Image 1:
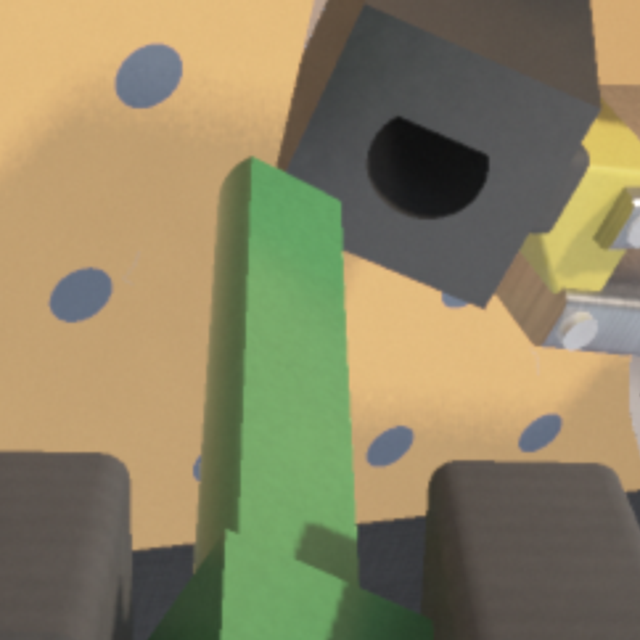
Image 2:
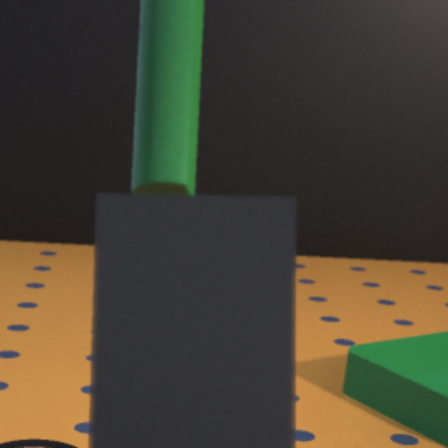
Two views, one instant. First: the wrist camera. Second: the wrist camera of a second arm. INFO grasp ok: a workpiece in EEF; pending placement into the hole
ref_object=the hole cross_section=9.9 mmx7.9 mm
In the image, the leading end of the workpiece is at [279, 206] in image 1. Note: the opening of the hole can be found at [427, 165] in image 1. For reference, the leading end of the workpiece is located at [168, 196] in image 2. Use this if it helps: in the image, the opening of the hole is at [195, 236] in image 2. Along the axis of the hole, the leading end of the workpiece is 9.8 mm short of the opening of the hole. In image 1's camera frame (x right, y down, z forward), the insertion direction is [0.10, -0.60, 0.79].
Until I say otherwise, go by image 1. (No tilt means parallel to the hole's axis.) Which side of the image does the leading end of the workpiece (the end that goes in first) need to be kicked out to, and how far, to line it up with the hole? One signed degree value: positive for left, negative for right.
-6°
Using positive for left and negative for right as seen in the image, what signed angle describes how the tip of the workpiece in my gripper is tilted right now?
6°
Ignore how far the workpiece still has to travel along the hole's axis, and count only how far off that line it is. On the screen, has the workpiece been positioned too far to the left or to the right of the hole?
It has been positioned too far to the left.
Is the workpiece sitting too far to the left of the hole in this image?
Yes
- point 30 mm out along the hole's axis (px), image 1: [411, 367]
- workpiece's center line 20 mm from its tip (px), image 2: [176, 39]
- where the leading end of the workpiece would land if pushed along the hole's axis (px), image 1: [291, 148]
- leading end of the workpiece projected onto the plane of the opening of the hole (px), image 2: [167, 270]
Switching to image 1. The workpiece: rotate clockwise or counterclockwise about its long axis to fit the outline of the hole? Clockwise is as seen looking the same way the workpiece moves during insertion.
counterclockwise
